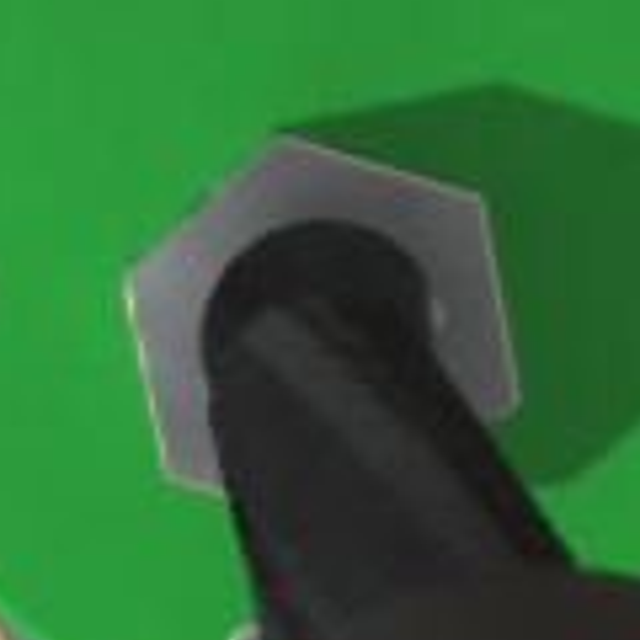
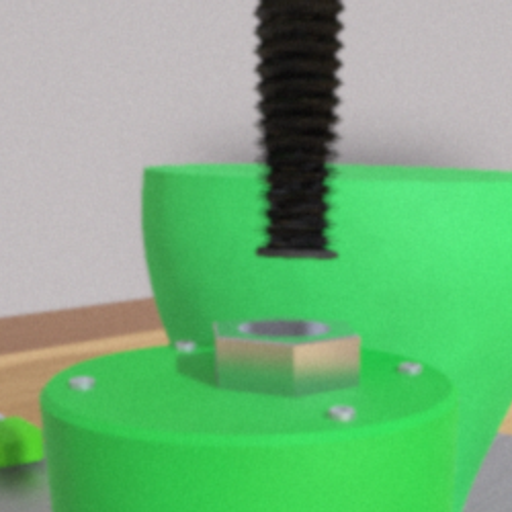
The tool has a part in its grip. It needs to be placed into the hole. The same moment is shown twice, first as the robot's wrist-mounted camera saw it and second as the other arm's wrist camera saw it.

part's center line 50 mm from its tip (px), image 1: [414, 607]

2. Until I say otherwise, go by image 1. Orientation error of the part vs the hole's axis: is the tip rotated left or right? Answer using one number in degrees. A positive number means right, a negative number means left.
-4.0

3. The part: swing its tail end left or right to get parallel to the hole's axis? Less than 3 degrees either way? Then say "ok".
left
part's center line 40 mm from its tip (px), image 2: [299, 12]
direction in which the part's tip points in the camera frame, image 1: [0.06, -0.31, 0.95]
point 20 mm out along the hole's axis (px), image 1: [327, 383]
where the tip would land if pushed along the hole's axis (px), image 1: [318, 375]

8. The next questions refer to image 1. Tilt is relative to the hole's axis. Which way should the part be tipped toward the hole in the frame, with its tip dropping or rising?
dropping

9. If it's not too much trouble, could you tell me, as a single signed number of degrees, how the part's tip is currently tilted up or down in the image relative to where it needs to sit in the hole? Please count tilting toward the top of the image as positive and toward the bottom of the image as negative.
+2.8°
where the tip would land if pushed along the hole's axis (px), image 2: [297, 327]
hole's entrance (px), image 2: [284, 328]
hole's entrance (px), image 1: [320, 340]
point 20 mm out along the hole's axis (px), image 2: [283, 215]
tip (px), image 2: [296, 257]

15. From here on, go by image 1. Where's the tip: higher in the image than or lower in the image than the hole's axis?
lower

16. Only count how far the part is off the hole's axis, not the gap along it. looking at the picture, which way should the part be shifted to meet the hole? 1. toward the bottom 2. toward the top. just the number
2
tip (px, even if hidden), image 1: [323, 402]
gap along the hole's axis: 12.6 mm

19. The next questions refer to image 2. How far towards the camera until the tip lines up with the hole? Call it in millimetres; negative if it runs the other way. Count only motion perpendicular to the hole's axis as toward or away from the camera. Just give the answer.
+0.9

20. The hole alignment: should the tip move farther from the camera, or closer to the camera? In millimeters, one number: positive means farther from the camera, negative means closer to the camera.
-0.9
